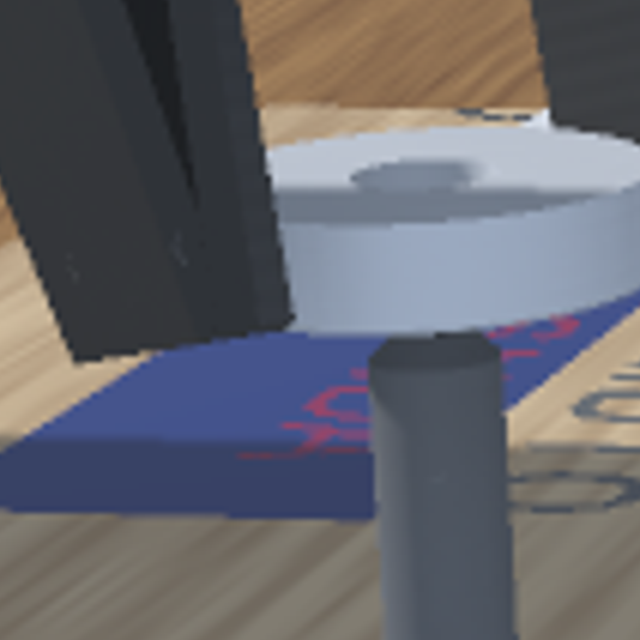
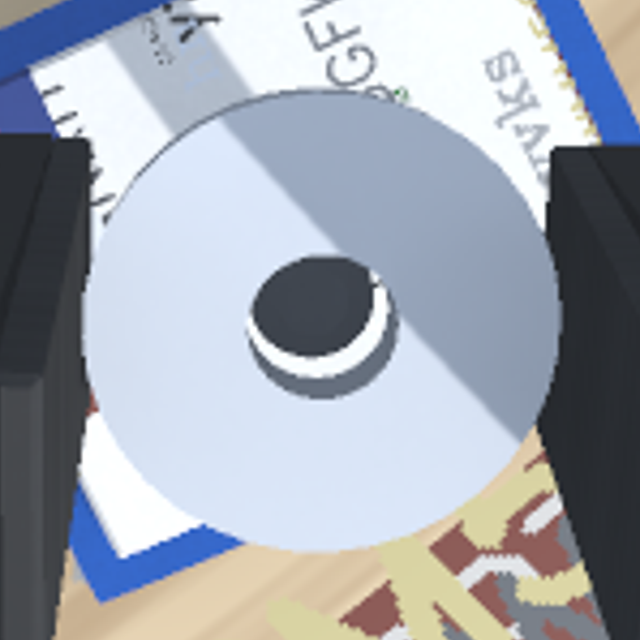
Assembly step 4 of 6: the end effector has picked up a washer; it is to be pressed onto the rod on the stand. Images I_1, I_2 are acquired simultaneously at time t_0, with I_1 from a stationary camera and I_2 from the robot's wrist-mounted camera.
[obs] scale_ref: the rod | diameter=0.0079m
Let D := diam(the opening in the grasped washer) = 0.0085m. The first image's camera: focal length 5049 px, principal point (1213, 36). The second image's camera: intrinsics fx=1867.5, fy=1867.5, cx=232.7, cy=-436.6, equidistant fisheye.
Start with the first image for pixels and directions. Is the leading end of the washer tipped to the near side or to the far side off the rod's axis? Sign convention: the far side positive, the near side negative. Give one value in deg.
0

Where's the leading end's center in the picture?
(429, 280)

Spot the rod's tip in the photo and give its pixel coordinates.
(433, 326)

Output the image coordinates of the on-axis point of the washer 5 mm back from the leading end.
(425, 197)

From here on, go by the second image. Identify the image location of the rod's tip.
(313, 302)

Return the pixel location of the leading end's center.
(316, 308)

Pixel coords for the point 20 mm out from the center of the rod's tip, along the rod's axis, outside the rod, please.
(334, 365)

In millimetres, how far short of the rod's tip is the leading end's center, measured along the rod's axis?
2.8 mm

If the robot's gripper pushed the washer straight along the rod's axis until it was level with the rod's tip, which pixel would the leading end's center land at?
(314, 301)

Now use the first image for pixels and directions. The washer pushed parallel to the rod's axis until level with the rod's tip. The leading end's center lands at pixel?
(432, 326)
